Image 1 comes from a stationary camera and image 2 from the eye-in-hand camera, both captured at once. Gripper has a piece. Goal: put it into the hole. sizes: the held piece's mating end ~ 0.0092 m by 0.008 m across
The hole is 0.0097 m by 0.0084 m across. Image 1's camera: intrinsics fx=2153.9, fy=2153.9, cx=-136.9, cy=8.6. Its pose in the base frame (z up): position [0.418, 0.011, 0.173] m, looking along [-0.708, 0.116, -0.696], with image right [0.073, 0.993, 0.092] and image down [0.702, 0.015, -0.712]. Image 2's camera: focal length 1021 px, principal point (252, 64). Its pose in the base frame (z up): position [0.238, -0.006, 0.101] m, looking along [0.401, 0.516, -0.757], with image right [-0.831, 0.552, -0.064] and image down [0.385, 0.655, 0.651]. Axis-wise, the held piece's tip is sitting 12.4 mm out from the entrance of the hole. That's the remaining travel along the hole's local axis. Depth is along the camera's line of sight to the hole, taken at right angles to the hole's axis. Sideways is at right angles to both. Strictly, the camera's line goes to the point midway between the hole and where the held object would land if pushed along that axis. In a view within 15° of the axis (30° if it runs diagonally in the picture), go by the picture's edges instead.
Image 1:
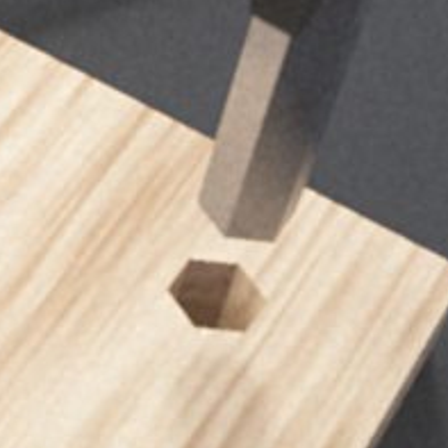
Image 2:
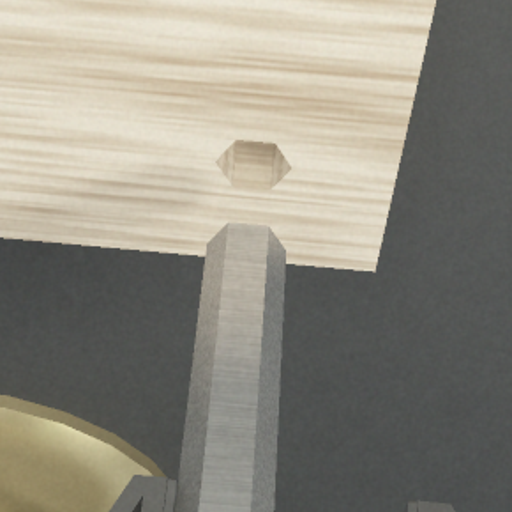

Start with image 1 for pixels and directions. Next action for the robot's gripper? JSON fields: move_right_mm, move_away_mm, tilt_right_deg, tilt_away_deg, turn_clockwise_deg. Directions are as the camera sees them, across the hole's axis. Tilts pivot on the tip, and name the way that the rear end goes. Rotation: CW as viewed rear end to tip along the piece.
{"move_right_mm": 0.0, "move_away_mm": 0.0, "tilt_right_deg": 0, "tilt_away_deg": 0, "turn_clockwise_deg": 0}
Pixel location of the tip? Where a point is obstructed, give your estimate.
(244, 211)
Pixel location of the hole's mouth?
(216, 295)
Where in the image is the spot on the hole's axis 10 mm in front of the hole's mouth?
(239, 228)
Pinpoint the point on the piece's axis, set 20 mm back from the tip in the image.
(295, 59)
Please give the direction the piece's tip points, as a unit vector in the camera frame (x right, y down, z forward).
[-0.09, 0.71, 0.70]
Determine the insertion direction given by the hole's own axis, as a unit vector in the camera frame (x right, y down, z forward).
[-0.09, 0.71, 0.70]
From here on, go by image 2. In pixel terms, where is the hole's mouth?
(253, 165)
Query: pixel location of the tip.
(246, 243)
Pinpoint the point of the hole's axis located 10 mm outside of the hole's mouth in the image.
(248, 227)
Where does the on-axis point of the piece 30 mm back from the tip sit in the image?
(225, 494)
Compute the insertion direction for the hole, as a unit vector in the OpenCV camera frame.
[0.06, -0.65, 0.76]
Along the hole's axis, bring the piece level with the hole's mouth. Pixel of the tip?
(253, 165)
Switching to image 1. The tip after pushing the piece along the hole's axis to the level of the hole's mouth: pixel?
(216, 295)
